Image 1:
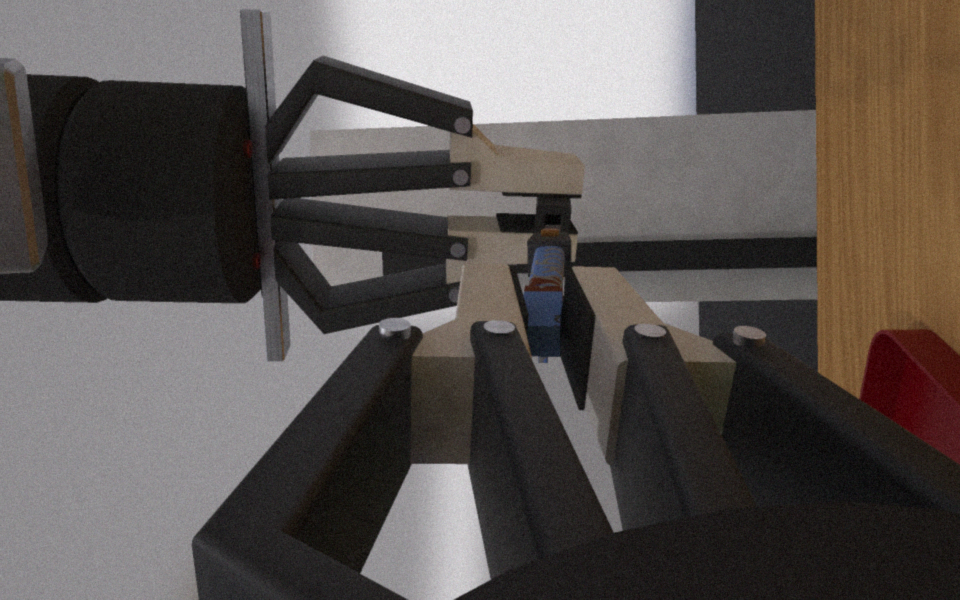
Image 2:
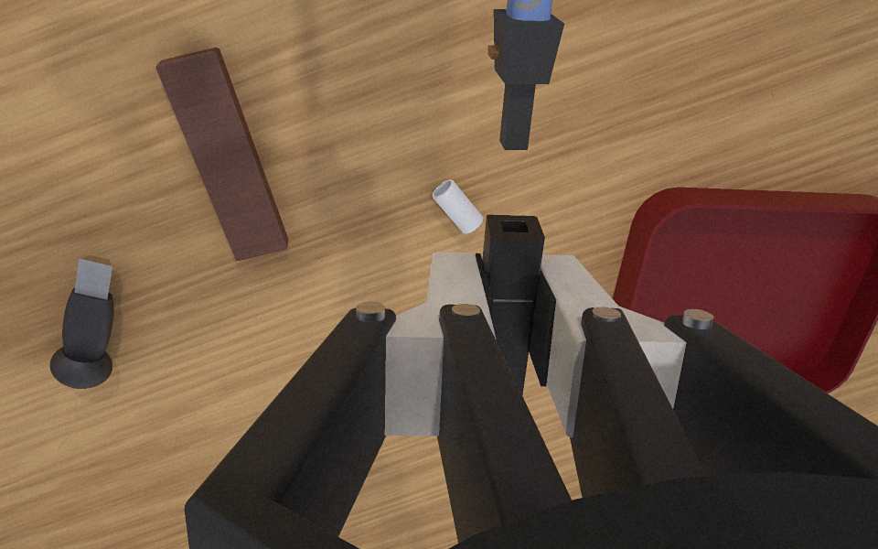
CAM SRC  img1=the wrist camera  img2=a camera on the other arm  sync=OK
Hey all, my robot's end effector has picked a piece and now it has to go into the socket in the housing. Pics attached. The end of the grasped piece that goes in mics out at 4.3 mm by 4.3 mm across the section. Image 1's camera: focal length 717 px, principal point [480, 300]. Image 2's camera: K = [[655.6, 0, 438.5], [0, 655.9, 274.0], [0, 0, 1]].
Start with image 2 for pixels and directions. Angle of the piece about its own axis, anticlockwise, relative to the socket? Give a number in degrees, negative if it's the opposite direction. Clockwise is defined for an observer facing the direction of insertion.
5.7

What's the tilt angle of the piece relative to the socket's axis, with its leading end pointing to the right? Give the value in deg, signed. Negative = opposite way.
-0.3

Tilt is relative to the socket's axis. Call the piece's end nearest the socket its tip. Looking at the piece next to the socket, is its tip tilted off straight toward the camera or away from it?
Its tip is tilted off away from the camera.

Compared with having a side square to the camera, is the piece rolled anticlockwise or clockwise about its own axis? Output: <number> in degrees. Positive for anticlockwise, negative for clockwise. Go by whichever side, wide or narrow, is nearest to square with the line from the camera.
15.1

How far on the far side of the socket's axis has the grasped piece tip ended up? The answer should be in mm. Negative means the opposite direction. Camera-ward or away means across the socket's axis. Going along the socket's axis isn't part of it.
0

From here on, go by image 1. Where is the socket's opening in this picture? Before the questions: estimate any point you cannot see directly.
[552, 222]

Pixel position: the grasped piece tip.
[552, 232]

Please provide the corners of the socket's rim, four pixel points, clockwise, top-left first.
[545, 214], [561, 215], [560, 231], [543, 230]

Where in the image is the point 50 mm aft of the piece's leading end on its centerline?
[543, 302]

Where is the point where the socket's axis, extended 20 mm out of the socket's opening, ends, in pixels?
[552, 243]

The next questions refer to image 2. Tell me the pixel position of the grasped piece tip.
[513, 145]

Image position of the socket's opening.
[514, 226]

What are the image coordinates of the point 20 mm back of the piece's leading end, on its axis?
[526, 31]

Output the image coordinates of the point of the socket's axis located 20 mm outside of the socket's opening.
[526, 125]

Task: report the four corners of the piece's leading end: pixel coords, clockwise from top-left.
[499, 141], [522, 141], [527, 150], [504, 150]

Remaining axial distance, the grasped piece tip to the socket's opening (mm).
16 mm

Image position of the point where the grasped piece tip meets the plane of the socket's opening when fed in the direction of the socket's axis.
[504, 226]

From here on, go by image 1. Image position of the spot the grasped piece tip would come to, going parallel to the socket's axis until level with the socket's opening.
[552, 216]
